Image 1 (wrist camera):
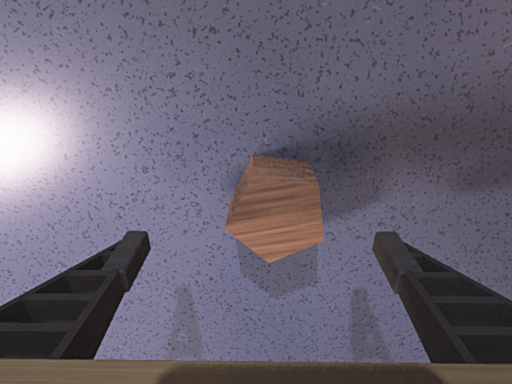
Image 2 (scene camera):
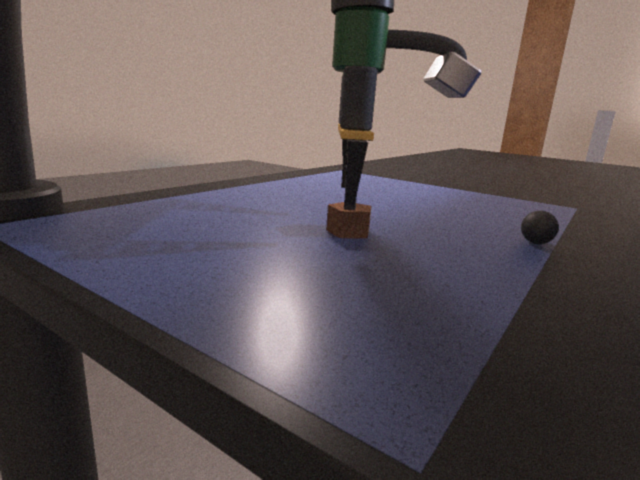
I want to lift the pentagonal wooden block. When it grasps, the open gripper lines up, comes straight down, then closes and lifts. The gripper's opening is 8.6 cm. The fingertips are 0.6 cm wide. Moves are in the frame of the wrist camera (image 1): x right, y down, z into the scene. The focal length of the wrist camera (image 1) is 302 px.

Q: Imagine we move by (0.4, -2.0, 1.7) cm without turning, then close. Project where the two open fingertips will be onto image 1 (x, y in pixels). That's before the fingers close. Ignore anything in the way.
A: (173, 189) and (368, 189)

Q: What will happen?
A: It's held firmly, and lifts cleanly.

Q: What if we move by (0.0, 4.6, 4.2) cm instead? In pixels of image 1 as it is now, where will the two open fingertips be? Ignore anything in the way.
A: (177, 314) and (342, 316)

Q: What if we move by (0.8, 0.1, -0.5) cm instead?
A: (166, 245) and (400, 246)

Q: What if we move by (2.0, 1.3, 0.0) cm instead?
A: (201, 272) and (425, 274)
